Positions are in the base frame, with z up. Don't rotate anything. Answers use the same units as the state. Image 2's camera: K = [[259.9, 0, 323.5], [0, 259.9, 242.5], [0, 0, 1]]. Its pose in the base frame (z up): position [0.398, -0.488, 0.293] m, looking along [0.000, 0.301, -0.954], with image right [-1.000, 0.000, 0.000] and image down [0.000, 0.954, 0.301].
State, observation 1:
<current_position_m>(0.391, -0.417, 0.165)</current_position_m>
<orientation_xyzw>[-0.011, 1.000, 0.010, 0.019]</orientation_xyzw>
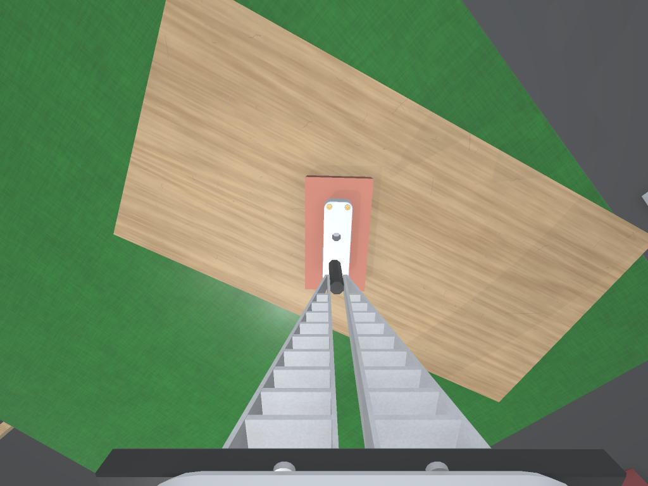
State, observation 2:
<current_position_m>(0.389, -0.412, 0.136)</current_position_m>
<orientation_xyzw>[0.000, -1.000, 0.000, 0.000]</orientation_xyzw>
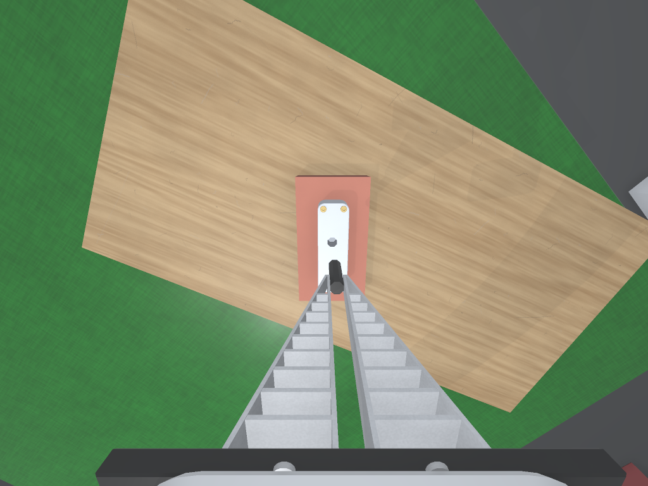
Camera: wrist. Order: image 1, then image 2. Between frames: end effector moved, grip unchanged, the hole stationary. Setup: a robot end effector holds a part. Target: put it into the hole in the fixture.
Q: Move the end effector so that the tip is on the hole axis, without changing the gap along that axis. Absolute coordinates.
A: (0.389, -0.412, 0.136)
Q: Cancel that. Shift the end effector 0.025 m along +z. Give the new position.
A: (0.389, -0.412, 0.161)
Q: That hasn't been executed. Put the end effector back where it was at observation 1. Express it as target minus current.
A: (0.002, -0.005, 0.029)
